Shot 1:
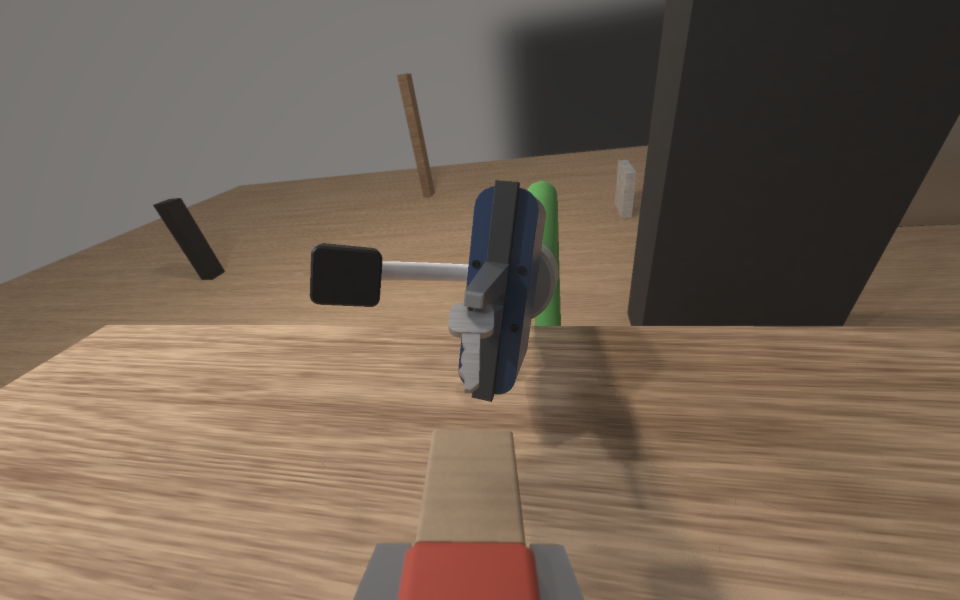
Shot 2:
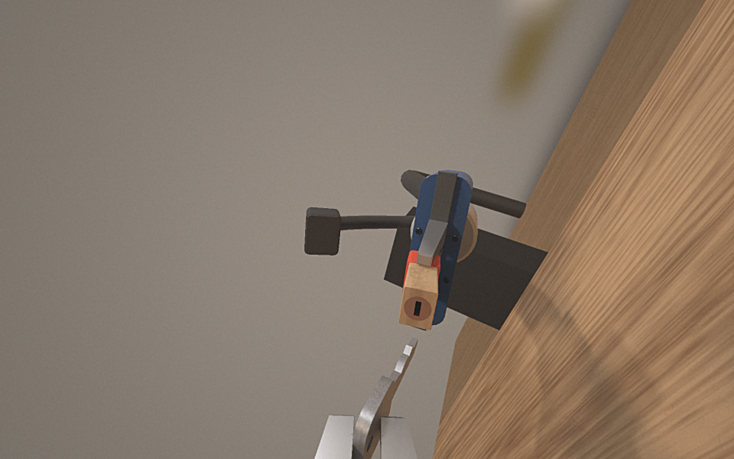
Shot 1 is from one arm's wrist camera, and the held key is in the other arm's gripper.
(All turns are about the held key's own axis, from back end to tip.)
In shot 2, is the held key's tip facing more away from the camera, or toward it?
Away
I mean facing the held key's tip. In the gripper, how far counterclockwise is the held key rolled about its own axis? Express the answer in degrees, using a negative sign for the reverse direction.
5
